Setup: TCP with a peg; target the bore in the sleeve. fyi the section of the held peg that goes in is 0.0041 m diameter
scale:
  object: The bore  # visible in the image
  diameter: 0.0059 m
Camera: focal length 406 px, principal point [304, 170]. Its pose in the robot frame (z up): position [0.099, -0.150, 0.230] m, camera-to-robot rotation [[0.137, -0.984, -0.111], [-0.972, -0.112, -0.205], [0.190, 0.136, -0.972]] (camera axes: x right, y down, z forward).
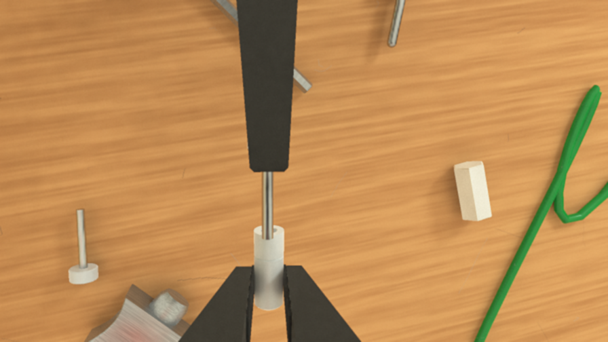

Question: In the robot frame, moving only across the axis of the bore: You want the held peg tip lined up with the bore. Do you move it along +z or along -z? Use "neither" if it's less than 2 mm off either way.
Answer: -z

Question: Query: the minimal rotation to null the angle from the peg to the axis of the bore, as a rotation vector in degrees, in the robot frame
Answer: [0, 0, 0]

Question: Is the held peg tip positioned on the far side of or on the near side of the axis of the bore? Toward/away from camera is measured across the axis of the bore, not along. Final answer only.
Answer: Near side

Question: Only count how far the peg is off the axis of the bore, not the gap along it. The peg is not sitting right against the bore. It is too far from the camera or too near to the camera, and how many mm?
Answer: Too near to the camera, by 8 mm.

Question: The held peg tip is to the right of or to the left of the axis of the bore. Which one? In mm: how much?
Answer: 0 mm

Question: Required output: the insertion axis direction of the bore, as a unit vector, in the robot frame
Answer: [-0.99, -0.14, -0.08]

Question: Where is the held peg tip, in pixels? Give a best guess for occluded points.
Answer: [267, 237]

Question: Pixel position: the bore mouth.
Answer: [268, 230]

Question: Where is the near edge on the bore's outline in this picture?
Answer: [268, 232]

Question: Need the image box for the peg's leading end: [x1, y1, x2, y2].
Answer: [261, 235, 273, 239]

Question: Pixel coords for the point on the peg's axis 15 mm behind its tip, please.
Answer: [267, 196]

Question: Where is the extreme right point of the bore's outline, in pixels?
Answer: [276, 230]

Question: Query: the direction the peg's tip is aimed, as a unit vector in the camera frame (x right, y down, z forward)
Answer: [-0.02, 0.98, 0.21]

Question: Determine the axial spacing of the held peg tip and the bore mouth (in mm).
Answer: 0 mm

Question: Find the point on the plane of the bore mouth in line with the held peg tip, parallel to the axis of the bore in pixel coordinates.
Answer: [267, 238]

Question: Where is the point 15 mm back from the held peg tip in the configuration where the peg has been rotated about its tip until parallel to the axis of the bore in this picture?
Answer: [267, 196]
